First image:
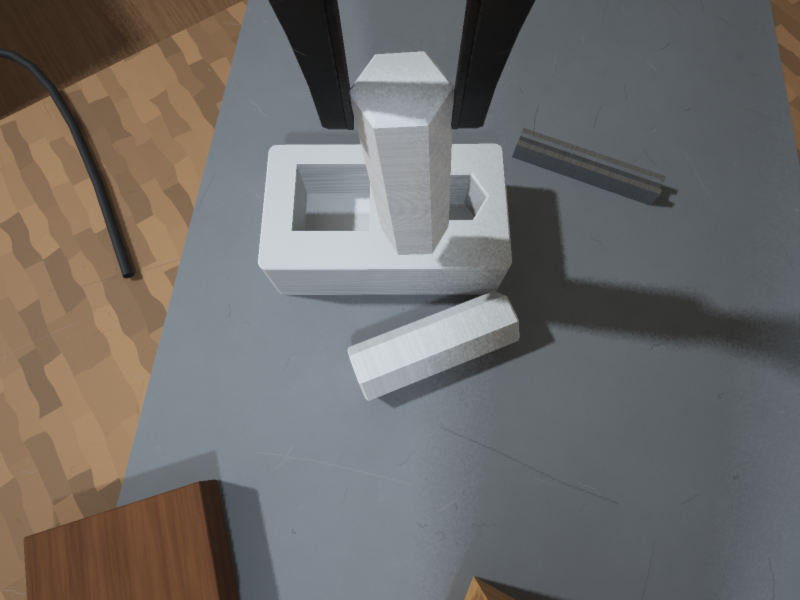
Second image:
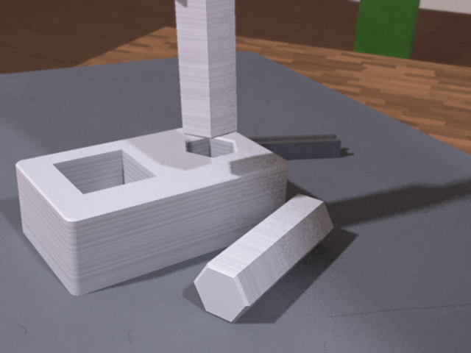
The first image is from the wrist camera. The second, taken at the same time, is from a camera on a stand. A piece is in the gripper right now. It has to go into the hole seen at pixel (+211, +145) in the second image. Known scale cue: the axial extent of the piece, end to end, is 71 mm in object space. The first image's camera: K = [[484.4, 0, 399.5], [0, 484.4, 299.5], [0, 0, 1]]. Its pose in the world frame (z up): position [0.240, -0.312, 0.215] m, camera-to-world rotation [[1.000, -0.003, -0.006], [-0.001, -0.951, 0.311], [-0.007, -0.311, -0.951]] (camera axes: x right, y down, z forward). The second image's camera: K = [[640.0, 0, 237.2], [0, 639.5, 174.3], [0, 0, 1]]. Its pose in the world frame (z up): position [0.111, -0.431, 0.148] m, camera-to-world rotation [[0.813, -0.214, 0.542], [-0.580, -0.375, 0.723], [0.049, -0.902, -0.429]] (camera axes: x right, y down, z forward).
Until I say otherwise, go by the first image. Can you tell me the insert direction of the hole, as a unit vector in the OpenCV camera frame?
[0.01, 0.31, 0.95]
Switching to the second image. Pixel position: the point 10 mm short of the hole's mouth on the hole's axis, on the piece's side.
[211, 125]
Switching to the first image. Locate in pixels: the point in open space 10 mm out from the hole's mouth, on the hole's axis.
[460, 183]
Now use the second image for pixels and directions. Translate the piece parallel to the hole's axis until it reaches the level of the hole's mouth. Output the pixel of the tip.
[207, 175]
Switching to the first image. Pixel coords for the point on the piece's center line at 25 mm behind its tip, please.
[411, 192]
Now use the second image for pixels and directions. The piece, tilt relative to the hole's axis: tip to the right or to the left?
Right
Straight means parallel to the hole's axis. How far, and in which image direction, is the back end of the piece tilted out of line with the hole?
3.8° to the left
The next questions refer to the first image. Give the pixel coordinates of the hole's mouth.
[457, 196]
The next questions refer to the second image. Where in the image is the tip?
[209, 128]
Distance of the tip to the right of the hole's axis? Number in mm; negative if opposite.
-1.0
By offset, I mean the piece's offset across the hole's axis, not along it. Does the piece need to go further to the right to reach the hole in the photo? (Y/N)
Y
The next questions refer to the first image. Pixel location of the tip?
[415, 229]
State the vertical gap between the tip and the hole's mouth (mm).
21.3
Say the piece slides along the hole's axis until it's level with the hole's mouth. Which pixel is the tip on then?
[413, 252]
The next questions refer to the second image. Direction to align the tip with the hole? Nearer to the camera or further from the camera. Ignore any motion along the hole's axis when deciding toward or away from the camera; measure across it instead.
Further
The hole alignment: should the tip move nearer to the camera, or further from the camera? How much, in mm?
32.1 mm further
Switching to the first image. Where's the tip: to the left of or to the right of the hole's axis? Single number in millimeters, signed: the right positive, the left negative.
-14.7
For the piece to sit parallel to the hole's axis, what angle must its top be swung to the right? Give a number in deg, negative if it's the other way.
+4.1
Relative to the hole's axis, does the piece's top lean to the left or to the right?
Left
